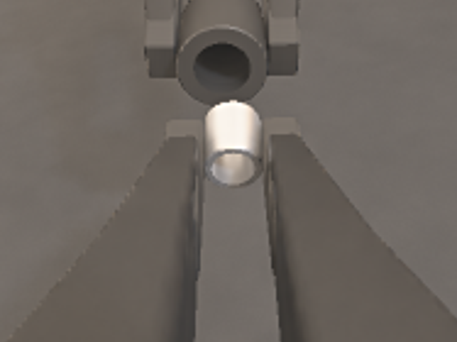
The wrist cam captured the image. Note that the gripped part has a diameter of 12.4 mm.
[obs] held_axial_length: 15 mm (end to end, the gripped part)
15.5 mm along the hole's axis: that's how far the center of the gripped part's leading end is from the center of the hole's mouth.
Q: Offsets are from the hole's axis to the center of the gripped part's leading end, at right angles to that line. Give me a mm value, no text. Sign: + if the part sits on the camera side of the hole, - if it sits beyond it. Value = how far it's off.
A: -5

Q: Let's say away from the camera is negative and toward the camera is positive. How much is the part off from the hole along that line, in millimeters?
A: -5 mm

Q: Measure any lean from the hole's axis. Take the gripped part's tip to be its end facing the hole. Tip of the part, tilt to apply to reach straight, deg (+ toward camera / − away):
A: -6°

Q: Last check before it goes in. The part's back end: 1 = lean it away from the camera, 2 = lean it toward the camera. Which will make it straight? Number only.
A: 2
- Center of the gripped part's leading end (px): (232, 123)
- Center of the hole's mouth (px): (222, 68)
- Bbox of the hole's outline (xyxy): [193, 43, 250, 93]
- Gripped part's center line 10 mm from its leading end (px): (233, 153)
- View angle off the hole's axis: 29°
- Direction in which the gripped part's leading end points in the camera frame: [-0.01, -0.64, 0.77]
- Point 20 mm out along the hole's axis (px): (221, 113)
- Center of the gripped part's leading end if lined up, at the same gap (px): (221, 102)
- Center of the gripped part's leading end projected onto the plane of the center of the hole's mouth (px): (231, 88)
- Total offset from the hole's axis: 6 mm
